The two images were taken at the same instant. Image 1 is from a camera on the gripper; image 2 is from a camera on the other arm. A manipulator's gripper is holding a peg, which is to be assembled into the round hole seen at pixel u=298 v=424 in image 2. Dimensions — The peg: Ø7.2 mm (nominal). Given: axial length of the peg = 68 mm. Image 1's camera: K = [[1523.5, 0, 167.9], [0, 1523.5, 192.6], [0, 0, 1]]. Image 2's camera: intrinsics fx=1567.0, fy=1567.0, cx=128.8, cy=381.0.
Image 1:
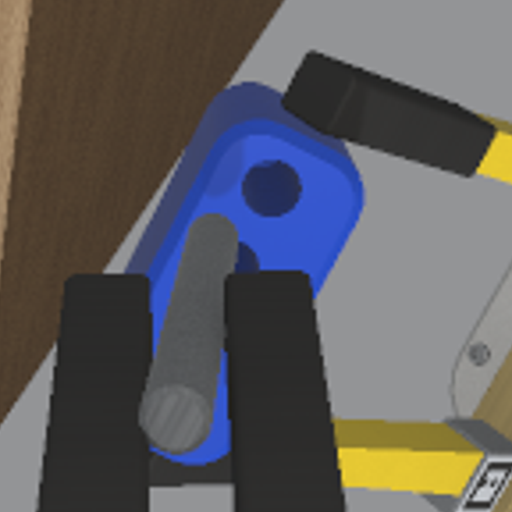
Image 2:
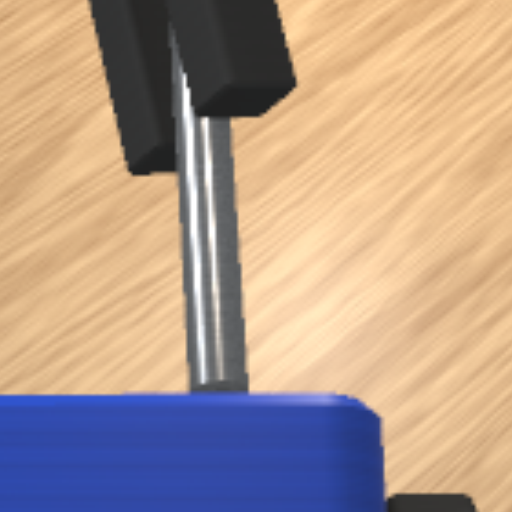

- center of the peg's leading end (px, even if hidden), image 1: [213, 236]
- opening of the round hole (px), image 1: [271, 188]
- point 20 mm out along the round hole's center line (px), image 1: [280, 225]
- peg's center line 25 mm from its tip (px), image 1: [202, 289]
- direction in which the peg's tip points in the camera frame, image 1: [0.08, -0.24, 0.97]
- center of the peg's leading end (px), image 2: [219, 398]
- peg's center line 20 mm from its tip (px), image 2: [210, 249]
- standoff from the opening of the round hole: 4.7 mm
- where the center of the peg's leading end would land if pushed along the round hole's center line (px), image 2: [220, 436]
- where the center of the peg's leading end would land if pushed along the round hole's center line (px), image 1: [212, 227]
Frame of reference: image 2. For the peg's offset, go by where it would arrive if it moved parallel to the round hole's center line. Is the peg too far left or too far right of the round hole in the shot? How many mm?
Left, 9.2 mm
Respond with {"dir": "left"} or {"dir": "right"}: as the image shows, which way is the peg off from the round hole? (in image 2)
{"dir": "left"}
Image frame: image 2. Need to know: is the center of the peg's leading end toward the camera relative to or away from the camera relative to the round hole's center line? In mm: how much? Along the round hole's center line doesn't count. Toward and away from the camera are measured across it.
away, 4.2 mm
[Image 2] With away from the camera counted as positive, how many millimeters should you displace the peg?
-4.2 mm
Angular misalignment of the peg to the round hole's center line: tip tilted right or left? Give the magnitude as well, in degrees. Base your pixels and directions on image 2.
right, 2.2°
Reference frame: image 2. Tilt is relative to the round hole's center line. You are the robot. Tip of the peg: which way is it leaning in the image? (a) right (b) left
a
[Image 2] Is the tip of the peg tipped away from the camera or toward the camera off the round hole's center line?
toward
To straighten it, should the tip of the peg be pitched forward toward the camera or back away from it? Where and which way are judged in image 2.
The tip should be pitched back away from the camera.
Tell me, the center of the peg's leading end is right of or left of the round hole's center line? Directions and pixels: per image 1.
left
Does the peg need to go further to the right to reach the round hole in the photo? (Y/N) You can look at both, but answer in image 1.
Y
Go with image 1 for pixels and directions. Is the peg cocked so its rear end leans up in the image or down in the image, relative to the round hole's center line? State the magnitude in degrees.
0.0°
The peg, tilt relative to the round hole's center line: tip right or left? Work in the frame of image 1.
right
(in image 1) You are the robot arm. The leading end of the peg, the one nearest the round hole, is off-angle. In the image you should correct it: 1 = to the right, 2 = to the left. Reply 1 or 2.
2
